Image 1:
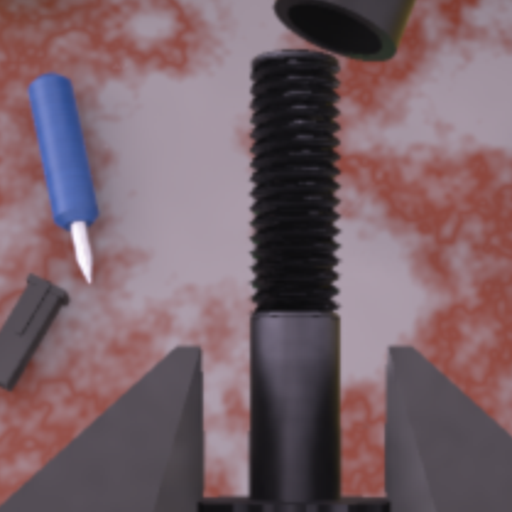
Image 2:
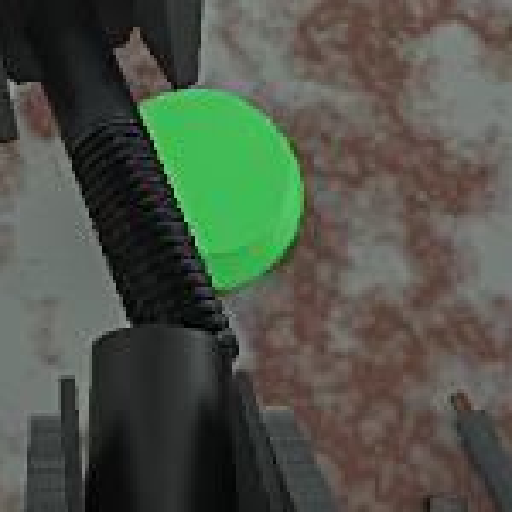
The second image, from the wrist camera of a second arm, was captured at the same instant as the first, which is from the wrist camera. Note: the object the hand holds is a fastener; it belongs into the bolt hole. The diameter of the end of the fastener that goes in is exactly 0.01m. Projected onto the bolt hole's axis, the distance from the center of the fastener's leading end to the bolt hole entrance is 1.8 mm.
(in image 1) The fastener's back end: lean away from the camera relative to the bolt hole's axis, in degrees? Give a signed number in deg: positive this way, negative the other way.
2
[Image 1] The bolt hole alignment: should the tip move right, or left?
right
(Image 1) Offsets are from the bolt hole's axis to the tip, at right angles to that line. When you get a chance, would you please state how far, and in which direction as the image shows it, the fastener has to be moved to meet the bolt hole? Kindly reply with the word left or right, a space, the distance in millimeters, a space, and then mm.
right 2.6 mm
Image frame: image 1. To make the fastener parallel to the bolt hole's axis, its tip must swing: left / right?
right
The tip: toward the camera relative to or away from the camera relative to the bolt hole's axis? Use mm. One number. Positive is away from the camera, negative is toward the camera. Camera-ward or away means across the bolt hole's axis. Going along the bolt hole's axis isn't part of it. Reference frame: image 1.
8.5
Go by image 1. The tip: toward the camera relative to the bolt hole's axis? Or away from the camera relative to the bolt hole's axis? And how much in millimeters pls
8.5 mm away
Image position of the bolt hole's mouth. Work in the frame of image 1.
[334, 30]
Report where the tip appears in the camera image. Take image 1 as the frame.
[295, 61]
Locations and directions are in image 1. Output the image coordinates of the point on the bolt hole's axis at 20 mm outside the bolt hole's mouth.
[264, 209]
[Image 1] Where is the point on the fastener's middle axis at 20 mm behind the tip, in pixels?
[295, 246]
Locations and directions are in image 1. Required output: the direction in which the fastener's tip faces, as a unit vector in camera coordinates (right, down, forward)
[0.00, -1.00, 0.08]
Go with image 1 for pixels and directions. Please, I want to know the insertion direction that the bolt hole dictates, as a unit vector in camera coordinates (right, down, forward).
[0.35, -0.93, 0.14]
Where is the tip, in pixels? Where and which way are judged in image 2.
[196, 366]
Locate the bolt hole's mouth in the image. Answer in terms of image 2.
[161, 352]
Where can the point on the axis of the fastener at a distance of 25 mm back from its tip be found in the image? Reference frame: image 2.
[115, 163]
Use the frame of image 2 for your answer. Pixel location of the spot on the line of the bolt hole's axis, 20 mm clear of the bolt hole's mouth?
[162, 162]
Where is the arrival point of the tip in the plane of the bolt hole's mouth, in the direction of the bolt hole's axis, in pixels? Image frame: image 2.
[196, 384]
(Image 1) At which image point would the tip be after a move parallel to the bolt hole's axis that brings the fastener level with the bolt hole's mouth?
[301, 46]
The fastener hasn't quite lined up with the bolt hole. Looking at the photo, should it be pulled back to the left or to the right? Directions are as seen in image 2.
It should be pulled back to the left.
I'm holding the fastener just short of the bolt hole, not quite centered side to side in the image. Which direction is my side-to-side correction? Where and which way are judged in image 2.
Leftward.
